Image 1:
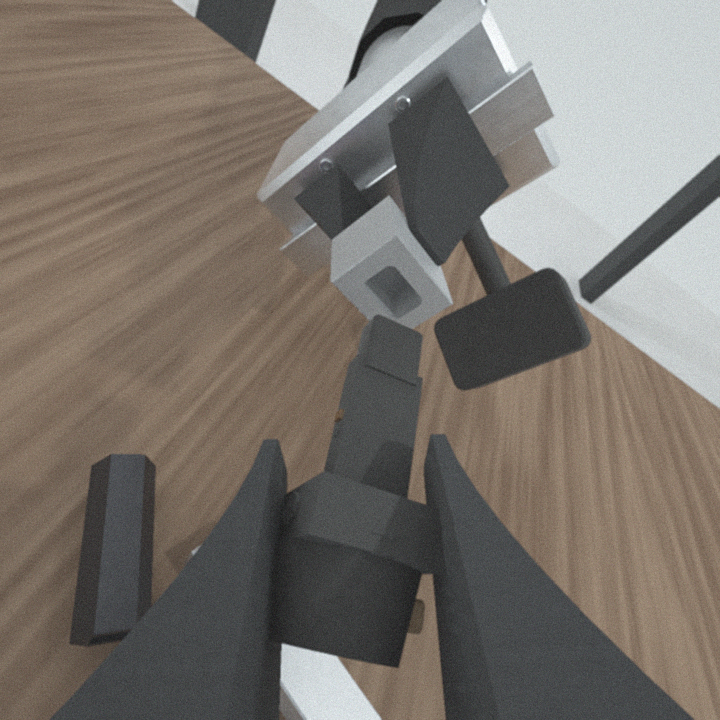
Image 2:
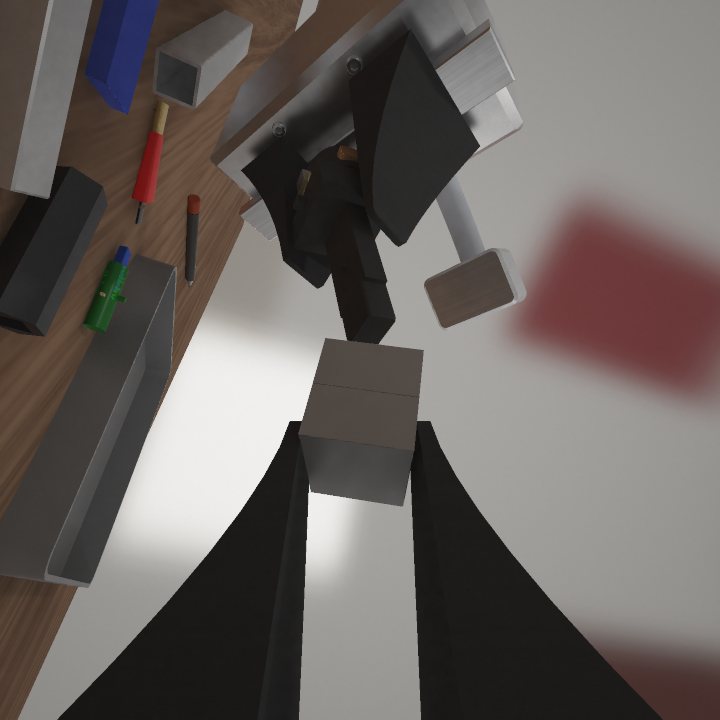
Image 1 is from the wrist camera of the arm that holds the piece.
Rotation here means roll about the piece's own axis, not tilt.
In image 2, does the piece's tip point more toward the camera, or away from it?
Toward
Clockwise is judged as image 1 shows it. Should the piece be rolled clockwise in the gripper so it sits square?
No
